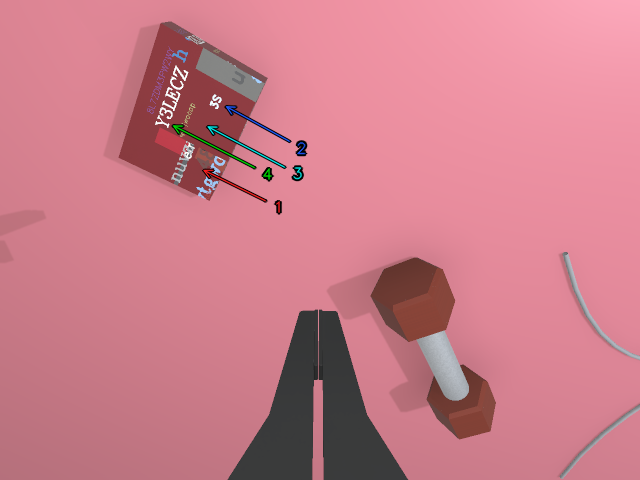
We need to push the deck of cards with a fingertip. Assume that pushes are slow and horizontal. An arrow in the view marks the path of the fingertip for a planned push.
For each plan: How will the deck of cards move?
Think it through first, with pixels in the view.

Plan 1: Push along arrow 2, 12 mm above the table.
Center of mass: (191, 118)
Path: (289, 141) to (226, 106)
Looking along the push, its line passes 19 mm right of the center of mass.
Pushing on the right turns it counterclockwise.
Answer: It slides, and turns counterclockwise by about 15° (seen from above).
